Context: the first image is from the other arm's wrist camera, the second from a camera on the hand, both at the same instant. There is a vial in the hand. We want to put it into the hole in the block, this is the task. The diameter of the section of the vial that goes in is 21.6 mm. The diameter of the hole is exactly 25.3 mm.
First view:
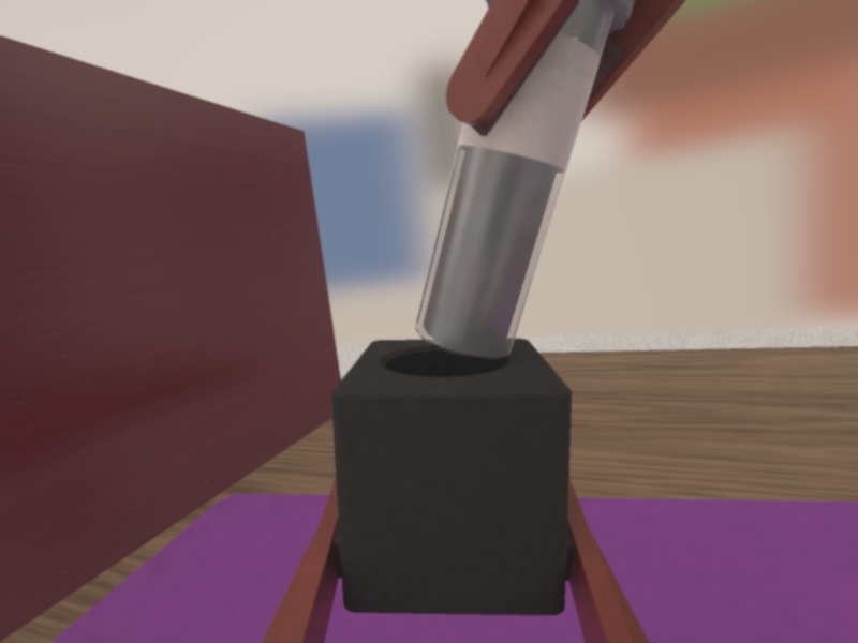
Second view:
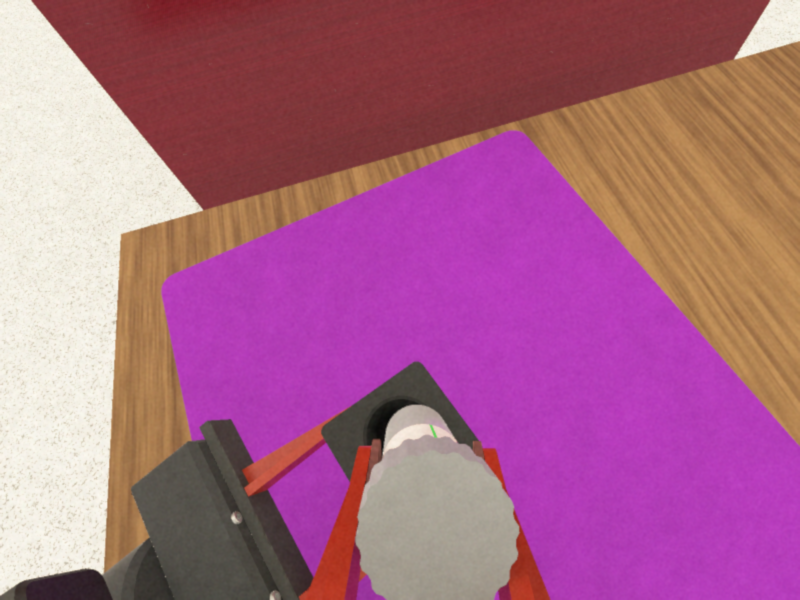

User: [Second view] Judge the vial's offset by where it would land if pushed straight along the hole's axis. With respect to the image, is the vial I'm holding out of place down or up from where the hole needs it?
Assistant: down
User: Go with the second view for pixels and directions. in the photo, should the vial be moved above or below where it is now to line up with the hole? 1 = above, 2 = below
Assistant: 1
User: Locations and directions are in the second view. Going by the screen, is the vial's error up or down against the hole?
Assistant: The error is down on the screen.
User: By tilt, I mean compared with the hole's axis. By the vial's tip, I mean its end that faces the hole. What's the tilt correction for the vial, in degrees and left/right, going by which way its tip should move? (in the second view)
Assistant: 3° right
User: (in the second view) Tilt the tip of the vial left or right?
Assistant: Right
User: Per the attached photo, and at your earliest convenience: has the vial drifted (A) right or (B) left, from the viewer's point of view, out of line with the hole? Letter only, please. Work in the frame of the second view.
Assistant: A
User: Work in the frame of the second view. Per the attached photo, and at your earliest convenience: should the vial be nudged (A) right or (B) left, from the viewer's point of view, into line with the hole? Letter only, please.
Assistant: B
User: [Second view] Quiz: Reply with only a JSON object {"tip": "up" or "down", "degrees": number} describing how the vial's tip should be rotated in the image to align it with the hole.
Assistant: {"tip": "down", "degrees": 16}
